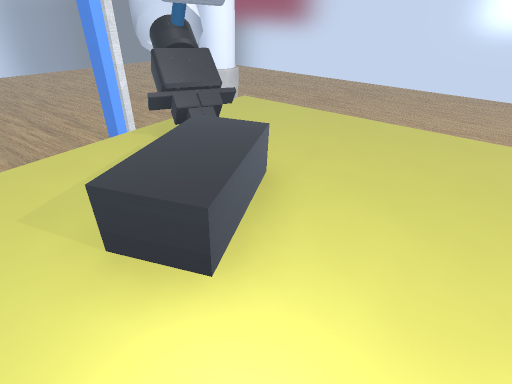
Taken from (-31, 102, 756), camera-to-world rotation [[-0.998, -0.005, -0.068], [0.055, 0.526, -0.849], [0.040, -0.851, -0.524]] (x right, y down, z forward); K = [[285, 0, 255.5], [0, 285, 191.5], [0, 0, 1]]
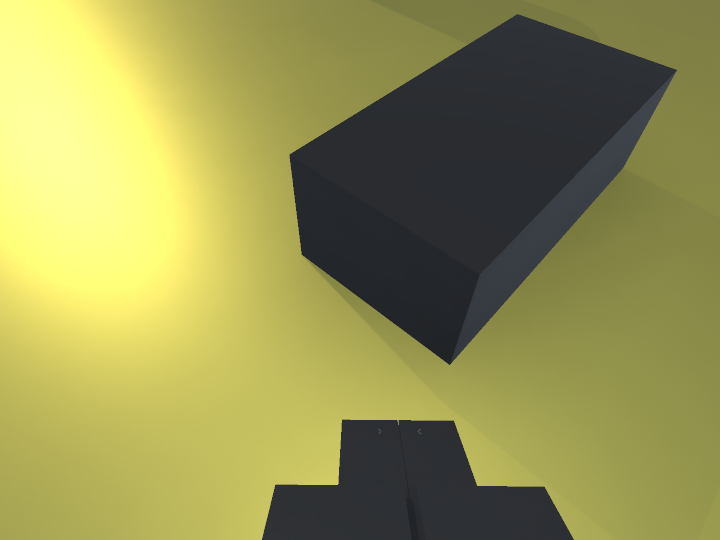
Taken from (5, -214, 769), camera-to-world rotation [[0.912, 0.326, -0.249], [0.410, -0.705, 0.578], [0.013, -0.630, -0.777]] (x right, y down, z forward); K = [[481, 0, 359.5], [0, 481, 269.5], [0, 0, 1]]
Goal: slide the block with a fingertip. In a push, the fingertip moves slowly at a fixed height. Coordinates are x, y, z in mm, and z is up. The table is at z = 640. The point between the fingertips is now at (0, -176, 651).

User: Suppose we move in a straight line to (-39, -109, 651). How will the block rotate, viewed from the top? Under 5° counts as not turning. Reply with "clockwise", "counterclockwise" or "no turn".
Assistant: clockwise

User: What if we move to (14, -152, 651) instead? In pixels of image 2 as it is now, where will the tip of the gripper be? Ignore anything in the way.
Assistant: (482, 399)
